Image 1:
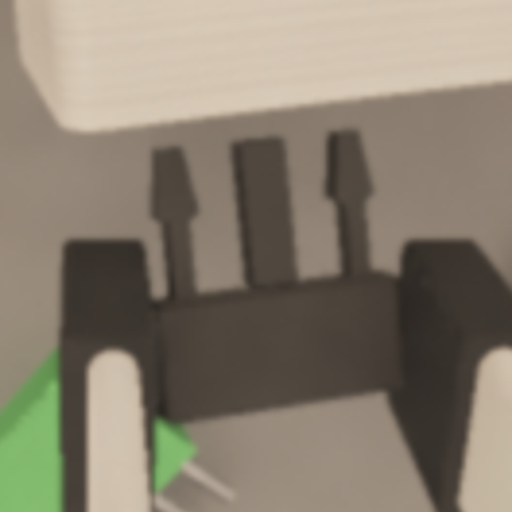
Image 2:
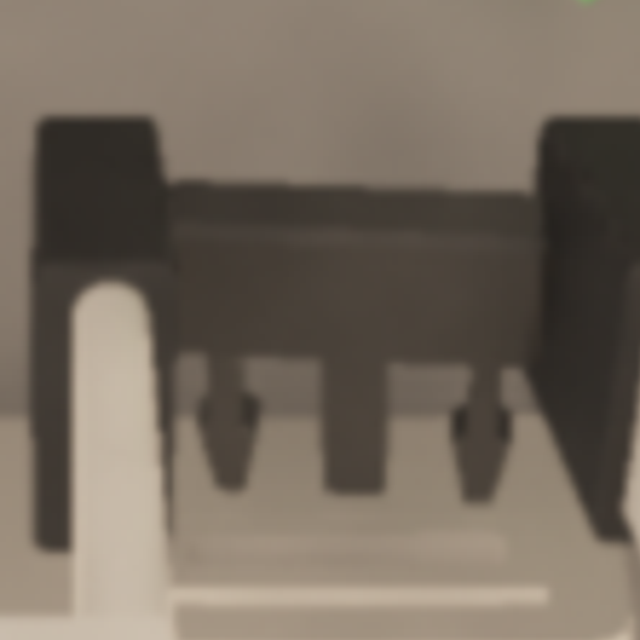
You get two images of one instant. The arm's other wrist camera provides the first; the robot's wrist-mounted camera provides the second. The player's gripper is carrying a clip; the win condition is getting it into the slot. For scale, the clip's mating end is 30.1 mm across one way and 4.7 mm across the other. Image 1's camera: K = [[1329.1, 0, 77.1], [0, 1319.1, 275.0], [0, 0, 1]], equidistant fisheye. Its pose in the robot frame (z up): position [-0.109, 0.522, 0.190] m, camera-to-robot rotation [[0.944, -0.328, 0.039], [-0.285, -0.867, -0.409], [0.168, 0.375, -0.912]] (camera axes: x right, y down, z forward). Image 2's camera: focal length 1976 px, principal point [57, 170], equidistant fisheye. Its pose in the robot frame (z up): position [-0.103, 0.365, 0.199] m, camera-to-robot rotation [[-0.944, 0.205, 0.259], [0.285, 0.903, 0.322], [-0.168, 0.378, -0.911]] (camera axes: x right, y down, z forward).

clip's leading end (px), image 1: [256, 138]
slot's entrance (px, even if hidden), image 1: [265, 89]
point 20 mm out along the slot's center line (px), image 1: [272, 235]
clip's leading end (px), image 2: [355, 480]
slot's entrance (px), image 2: [346, 550]
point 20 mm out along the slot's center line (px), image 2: [341, 371]
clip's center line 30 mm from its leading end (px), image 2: [353, 252]
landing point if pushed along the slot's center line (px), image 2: [356, 540]
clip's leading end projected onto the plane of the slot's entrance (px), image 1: [254, 87]
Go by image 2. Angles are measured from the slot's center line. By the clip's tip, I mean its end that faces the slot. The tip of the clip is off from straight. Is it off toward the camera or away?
away
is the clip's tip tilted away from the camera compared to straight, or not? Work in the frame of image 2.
yes
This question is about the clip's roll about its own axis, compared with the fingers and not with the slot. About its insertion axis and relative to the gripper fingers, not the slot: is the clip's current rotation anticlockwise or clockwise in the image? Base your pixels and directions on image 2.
clockwise
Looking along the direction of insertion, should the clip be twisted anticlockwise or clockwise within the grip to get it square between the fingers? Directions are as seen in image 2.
anticlockwise
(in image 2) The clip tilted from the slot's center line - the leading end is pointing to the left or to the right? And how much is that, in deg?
left, 1°
